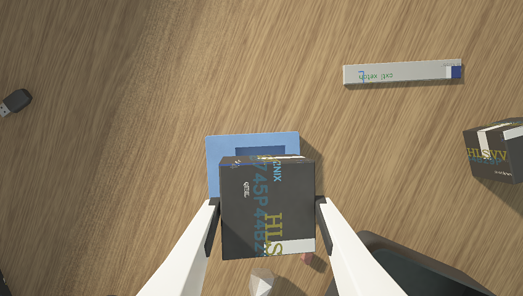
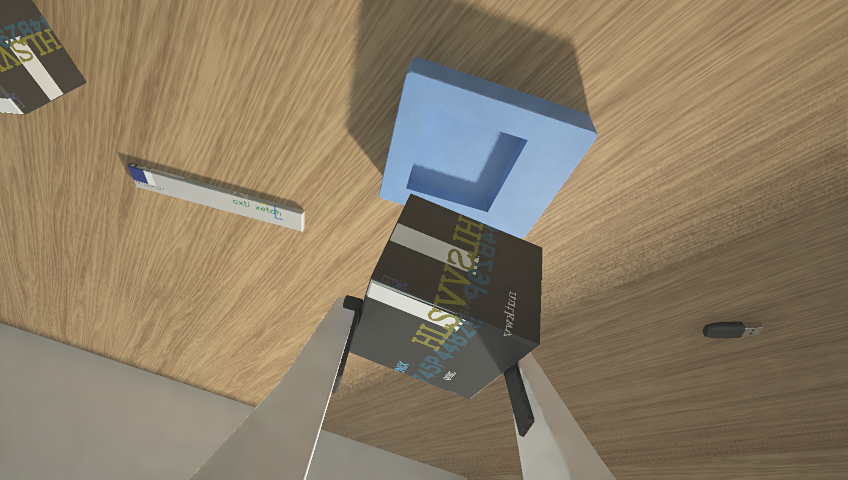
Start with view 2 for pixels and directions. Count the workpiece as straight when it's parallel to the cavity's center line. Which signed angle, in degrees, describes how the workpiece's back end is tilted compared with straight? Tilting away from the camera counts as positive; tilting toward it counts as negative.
-2°
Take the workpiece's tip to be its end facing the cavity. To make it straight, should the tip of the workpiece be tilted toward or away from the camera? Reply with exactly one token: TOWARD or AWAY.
TOWARD
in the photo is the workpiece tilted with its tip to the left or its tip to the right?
right
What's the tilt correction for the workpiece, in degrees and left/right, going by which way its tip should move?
8° left
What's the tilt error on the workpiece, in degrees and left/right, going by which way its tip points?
8° right
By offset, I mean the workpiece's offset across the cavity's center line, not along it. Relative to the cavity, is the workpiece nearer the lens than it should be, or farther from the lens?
Nearer
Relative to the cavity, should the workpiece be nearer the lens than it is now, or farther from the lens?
Farther
